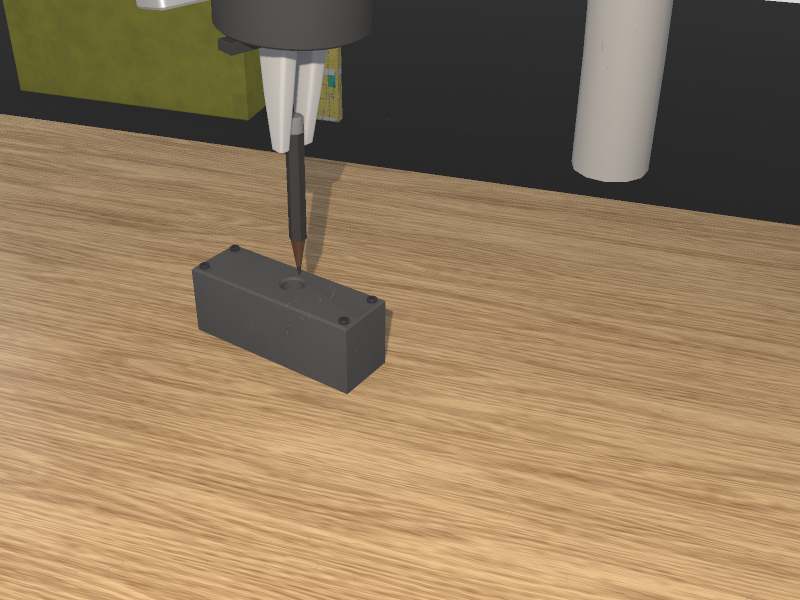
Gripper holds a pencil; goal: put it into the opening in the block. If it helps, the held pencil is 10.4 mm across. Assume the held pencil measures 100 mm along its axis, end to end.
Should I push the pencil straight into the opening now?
No. Shift the pencil 4.1 mm left and 8.2 mm closer to the camera. Then push it straight in.
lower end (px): (299, 273)
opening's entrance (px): (292, 284)
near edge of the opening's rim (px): (293, 290)
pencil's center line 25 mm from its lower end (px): (297, 237)
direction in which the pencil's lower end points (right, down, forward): [-0.03, 0.84, 0.55]
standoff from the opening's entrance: 1.8 mm
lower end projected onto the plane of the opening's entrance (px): (299, 276)
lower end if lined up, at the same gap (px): (292, 281)
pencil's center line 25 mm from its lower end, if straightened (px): (297, 236)
